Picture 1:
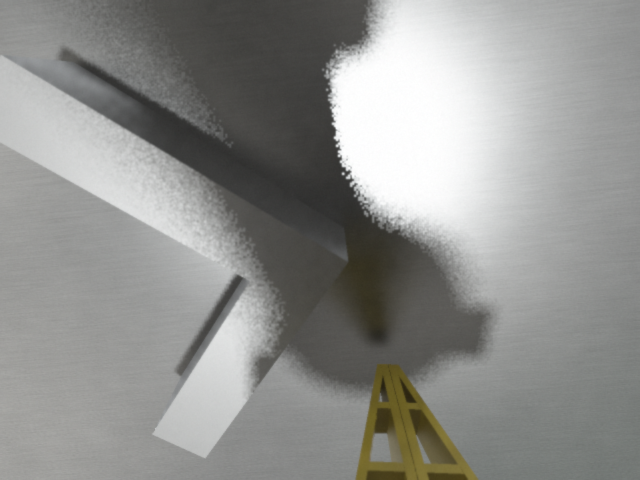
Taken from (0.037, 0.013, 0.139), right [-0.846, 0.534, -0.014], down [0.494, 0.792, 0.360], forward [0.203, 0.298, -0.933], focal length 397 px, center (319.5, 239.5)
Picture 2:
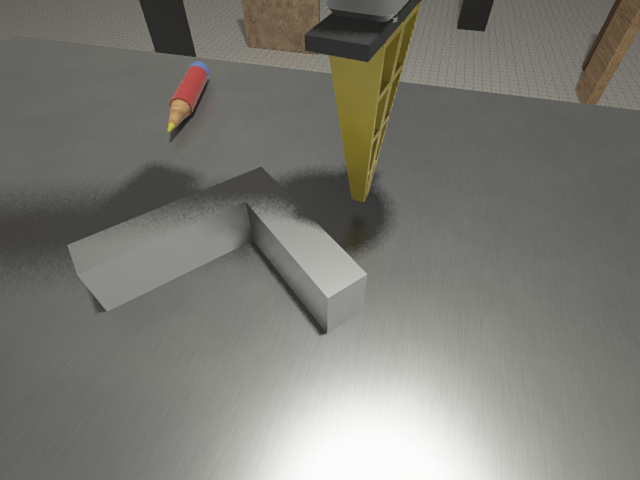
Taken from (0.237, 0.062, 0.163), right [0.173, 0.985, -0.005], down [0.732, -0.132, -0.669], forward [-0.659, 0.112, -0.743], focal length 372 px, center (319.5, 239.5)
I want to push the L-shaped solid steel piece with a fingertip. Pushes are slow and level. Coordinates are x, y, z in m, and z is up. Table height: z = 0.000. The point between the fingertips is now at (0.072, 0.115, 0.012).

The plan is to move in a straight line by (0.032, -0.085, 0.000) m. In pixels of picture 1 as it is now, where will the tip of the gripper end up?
(186, 243)

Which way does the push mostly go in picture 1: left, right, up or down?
left

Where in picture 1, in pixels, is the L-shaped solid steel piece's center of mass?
(210, 261)

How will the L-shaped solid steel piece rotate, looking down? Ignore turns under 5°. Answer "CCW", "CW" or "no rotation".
no rotation

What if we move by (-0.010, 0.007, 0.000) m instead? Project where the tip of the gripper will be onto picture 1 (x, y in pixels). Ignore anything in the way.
(417, 373)

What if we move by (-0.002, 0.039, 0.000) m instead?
(435, 433)

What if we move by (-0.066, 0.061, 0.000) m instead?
(603, 407)

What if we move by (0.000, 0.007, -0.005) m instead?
(393, 375)
